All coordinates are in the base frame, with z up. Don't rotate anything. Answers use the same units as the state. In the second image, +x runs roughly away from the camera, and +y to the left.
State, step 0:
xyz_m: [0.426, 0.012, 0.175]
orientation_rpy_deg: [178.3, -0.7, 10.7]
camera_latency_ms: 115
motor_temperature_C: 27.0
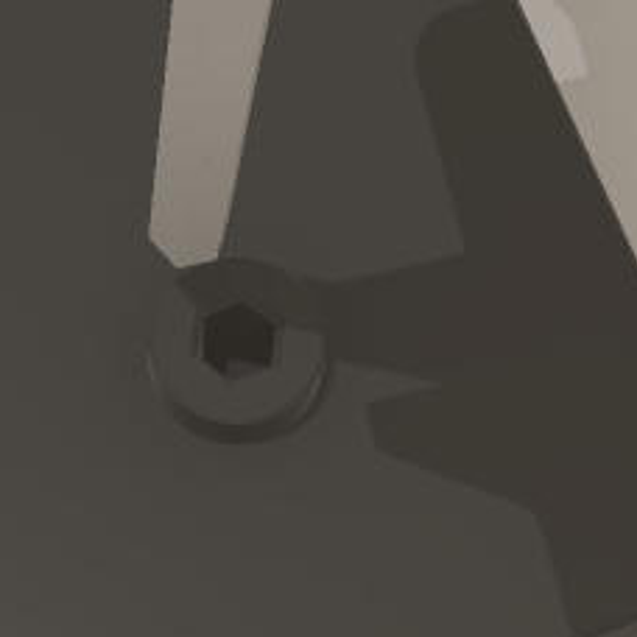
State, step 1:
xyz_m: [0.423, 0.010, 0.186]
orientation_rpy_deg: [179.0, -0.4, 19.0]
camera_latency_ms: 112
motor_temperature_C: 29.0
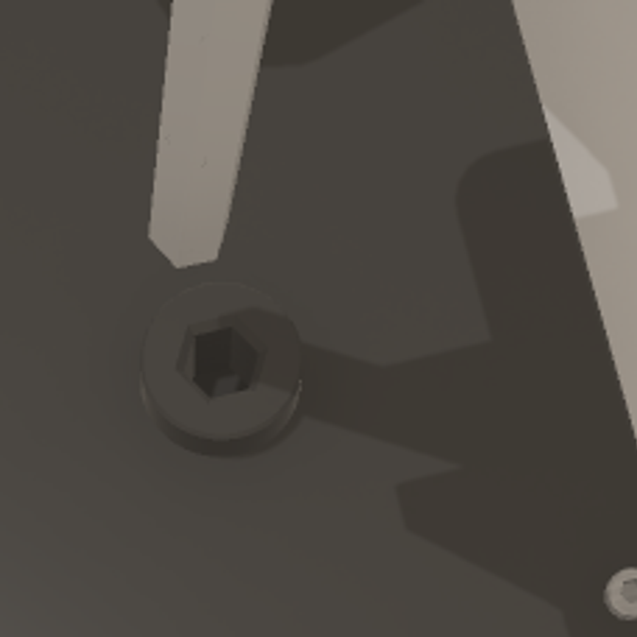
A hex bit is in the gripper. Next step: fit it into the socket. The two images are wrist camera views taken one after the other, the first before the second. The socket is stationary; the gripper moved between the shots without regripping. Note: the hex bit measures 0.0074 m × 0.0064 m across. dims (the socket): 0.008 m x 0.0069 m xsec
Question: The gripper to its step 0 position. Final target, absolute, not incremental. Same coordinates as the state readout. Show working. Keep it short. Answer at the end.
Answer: Now at [0.423, 0.010, 0.186]
Move by [0.003, 0.002, -0.011]
x: 0.423 + 0.003 = 0.426
y: 0.010 + 0.002 = 0.012
z: 0.186 - 0.011 = 0.175
Answer: [0.426, 0.012, 0.175]
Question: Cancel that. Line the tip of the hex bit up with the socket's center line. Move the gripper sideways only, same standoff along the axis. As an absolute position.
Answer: [0.421, 0.006, 0.186]
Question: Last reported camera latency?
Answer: 112 ms
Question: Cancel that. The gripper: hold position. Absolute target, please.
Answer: [0.423, 0.010, 0.186]
